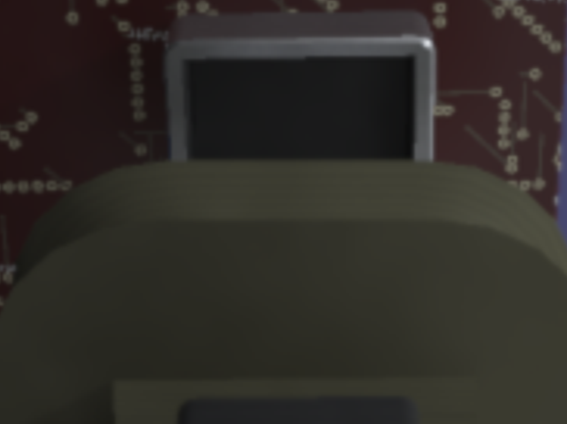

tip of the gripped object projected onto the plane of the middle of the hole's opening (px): (298, 175)
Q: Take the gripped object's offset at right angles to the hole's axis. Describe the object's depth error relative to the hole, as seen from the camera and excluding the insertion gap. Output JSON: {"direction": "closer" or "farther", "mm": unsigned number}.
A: {"direction": "farther", "mm": 2}
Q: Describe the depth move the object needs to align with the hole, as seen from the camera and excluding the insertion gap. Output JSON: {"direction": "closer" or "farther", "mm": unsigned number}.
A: {"direction": "closer", "mm": 2}
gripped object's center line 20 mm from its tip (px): (297, 371)
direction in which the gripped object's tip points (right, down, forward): [-0.05, -0.37, 0.93]
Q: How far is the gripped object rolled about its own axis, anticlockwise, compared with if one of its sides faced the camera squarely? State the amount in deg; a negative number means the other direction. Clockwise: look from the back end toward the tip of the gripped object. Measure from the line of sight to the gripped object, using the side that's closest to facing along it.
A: 0
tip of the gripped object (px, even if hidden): (298, 251)
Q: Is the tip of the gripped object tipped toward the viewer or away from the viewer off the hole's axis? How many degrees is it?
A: 0 degrees
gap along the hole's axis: 16 mm
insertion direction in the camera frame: [-0.05, -0.37, 0.93]
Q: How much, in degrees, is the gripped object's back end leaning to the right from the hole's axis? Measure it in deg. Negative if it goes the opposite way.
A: 0
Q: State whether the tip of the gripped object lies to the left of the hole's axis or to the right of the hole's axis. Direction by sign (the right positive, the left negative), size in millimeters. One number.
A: 0
